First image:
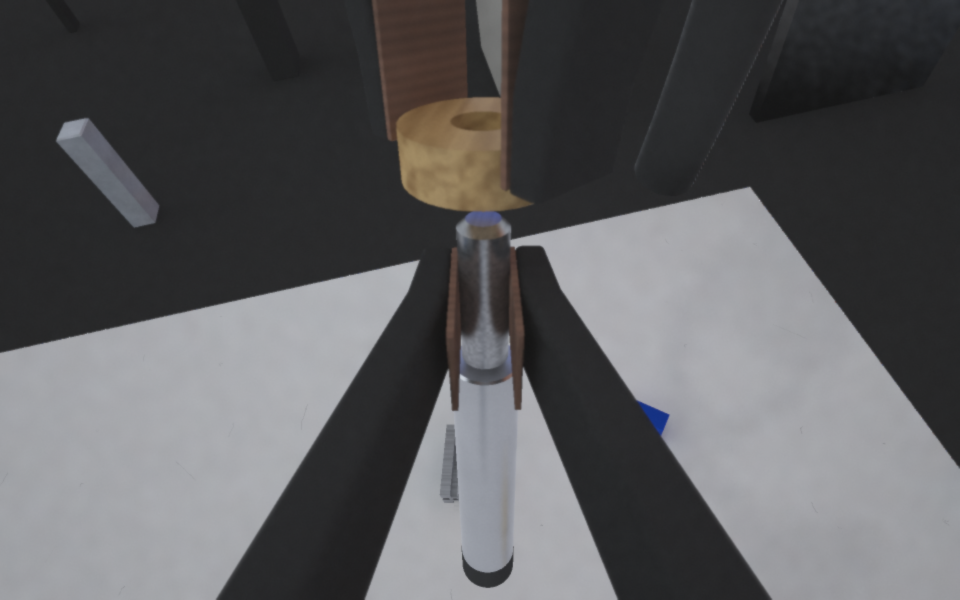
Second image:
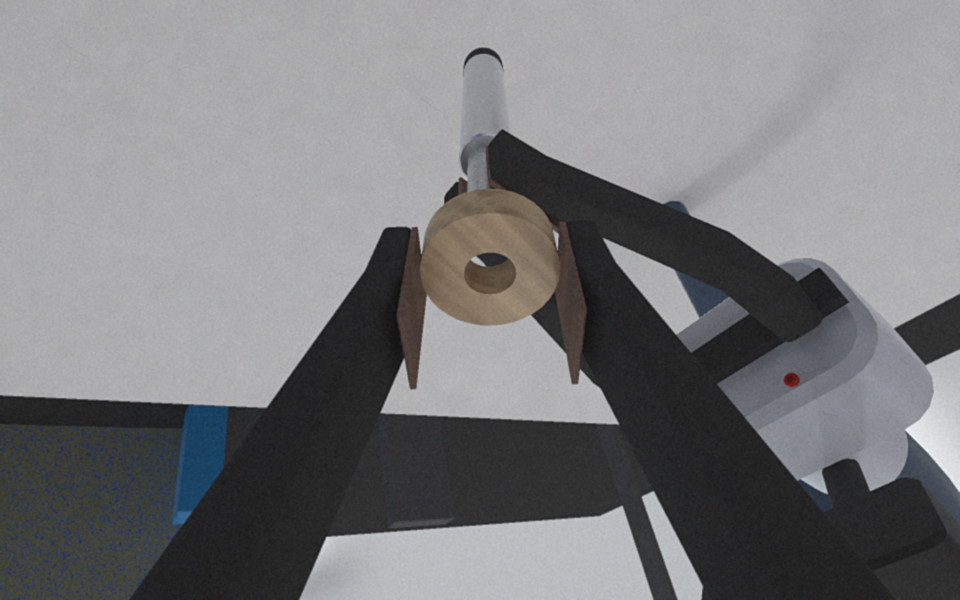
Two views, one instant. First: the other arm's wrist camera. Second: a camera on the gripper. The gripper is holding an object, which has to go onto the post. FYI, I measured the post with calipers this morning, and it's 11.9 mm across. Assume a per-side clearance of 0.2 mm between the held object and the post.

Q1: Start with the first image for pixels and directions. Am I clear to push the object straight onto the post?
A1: Yes. It's lined up and straight, so guide it straight on.
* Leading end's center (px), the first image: (482, 176)
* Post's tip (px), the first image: (483, 218)
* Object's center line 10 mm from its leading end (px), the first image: (482, 127)
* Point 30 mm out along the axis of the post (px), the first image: (481, 70)
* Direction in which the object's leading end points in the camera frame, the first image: [0.01, 0.82, 0.57]
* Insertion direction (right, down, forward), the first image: [0.01, 0.82, 0.57]
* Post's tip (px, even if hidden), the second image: (488, 226)
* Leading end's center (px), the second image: (489, 246)
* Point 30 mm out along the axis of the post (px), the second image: (490, 298)
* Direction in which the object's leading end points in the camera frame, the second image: [-0.01, -0.63, 0.78]
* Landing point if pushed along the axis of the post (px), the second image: (488, 226)
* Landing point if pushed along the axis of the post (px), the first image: (483, 218)
